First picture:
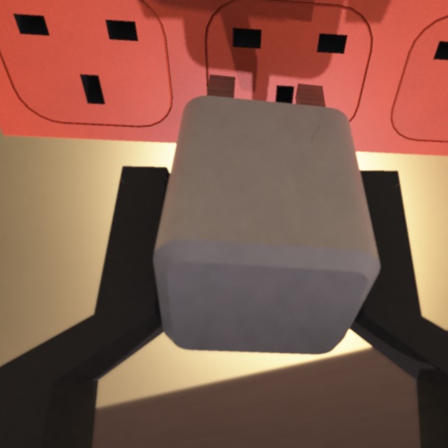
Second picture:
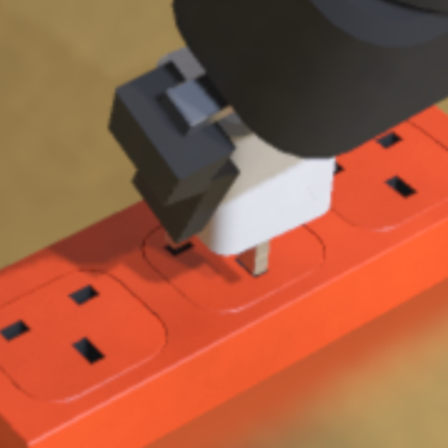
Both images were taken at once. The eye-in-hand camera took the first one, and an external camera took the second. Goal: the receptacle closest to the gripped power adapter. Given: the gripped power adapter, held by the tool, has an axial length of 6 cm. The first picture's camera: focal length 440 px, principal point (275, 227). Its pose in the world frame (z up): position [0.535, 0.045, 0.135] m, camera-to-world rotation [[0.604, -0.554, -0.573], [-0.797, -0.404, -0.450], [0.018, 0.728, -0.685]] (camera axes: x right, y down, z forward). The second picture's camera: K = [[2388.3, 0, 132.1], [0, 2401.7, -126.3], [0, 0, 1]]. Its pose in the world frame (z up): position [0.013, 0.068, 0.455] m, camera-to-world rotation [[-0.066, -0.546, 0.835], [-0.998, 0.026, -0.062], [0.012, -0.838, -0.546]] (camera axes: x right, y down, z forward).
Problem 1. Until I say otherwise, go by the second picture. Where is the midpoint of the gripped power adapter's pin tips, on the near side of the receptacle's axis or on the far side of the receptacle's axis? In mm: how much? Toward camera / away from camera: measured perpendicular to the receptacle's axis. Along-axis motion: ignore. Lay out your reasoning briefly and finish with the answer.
The second picture: tip at (234, 247), receptacle at (233, 249)
The first picture: tip at (262, 117), receptacle at (286, 75)
Let g be the gap along the axis, d the offset away from the second picture's camera, and s the offset to the right in the second picture
s ≈ 0.1 mm
In the second picture it looks 0.6 mm out along the axis: 0.74 g + 0.67 d = 0.6
In the first picture it looks 10.1 mm out along the axis: 0.47 g - 0.57 d + 0.67 s = 10.1
Solving: g = 9.6 mm, d = -9.7 mm
So: 9.7 mm to the near side
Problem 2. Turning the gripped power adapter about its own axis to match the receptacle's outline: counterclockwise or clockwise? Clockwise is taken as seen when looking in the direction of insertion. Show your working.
Across its tip, its midline runs from (190, 267) to (277, 227)
Matched to the receptacle, that would run from (191, 269) to (275, 226)
So it's rolled about 3° clockwise
So: Counterclockwise
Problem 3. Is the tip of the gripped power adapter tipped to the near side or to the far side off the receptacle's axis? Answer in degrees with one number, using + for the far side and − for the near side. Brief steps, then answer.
If it were straight, the gripped power adapter would be seen about 48° from end-on
It's seen about 46° from end-on
Its tail end leans 48 - 46 = 2° to the near side, so its tip points to the far side
So: +2
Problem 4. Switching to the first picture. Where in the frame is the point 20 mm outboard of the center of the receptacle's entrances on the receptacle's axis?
(289, 116)
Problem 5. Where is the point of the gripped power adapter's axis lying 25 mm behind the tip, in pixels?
(262, 181)
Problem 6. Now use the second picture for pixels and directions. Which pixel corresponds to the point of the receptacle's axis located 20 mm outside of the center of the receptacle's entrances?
(236, 192)
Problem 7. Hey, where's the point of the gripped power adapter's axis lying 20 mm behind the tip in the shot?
(239, 190)
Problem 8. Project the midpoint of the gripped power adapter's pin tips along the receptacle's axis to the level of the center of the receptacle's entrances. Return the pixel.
(233, 274)
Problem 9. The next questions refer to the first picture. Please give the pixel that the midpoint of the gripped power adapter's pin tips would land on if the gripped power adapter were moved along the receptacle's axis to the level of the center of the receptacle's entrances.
(262, 98)
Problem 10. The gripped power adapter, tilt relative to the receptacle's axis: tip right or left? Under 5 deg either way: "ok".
ok
